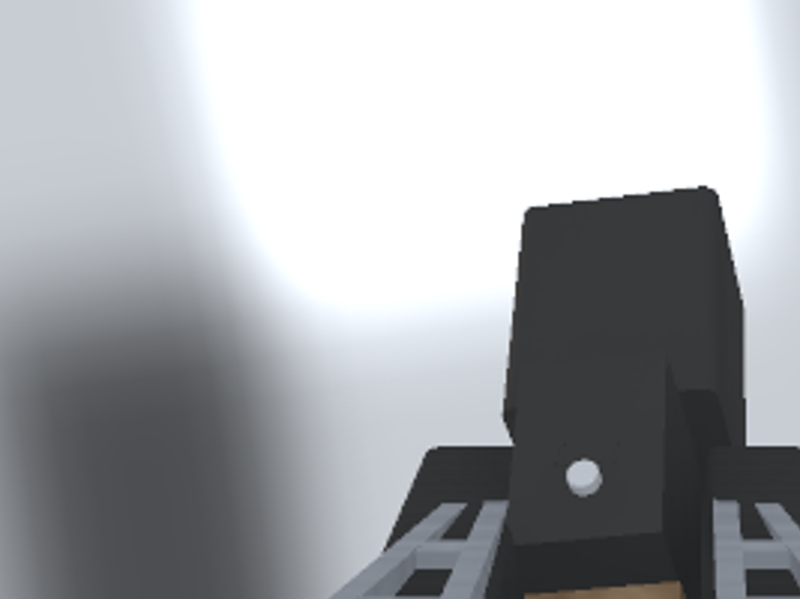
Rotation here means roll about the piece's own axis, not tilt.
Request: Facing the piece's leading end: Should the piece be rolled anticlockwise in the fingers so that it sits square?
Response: Yes
